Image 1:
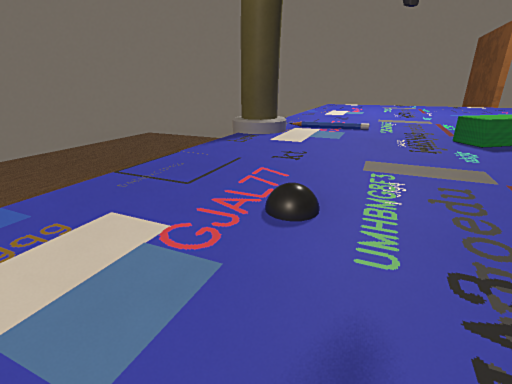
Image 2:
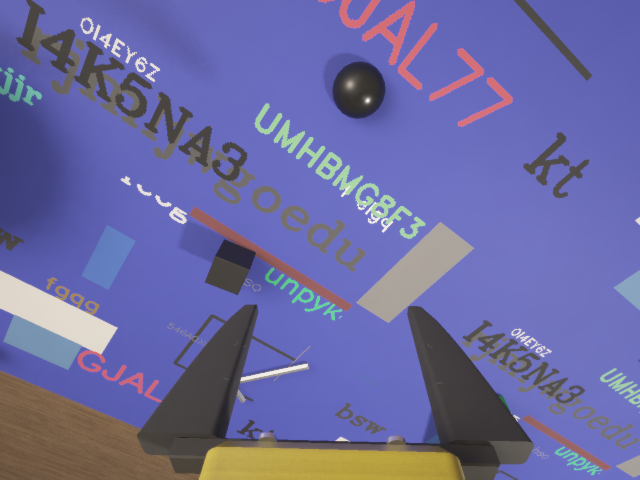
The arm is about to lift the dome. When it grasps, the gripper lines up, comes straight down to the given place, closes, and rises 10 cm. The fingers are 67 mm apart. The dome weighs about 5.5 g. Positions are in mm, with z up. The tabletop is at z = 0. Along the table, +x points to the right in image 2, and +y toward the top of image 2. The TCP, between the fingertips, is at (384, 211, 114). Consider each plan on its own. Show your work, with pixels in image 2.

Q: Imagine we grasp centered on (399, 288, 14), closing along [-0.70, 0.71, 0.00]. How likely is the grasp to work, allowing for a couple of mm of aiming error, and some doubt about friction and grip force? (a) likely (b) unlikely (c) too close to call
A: Open fingertips: (319, 48) and (396, 135)
Their height above the table: 14 mm
Way in: clear.
The fingers overlap it by 2 mm from their tips.
They meet a corner or a slope.
That's too steep for friction to hold.
Answer: b

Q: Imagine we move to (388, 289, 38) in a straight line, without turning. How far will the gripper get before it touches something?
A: Path of the gripper's tip: (332, 309) to (342, 97)
Height above the table: 114 mm to 38 mm
Nothing is in the way.
Answer: All the way

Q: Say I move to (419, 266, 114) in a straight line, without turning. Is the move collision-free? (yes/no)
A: Path of the gripper's tip: (332, 309) to (428, 194)
Height above the table: 114 mm to 114 mm
Nothing is in the way.
Answer: yes
